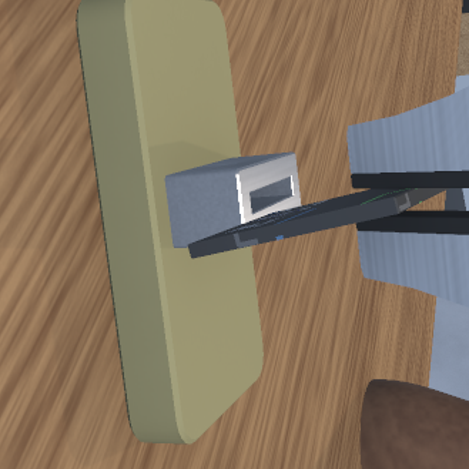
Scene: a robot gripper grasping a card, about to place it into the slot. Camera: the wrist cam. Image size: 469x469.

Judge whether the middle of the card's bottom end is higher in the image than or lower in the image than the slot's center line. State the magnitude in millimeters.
Lower, 6 mm
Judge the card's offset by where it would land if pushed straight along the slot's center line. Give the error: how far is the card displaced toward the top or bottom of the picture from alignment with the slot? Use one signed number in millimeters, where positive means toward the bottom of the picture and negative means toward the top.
+6 mm
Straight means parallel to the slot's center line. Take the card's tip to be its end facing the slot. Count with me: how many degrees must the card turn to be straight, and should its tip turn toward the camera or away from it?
13 degrees, toward the camera.
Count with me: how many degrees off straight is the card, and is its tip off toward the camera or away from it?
13 degrees, away from the camera.
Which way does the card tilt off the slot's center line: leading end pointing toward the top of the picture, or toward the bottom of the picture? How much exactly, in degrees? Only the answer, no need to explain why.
Down, 8 degrees
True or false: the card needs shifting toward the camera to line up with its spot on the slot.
False
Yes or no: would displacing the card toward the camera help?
No
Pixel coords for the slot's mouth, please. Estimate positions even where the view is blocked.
(273, 193)
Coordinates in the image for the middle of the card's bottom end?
(233, 234)
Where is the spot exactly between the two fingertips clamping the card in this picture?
(363, 199)
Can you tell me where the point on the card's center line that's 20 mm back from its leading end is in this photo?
(350, 207)
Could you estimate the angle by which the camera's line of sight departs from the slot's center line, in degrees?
72 degrees
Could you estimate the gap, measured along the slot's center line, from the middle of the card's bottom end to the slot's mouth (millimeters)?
5 mm
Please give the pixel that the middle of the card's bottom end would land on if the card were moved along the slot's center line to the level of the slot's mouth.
(204, 236)
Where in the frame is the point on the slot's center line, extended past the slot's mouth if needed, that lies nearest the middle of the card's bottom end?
(297, 191)
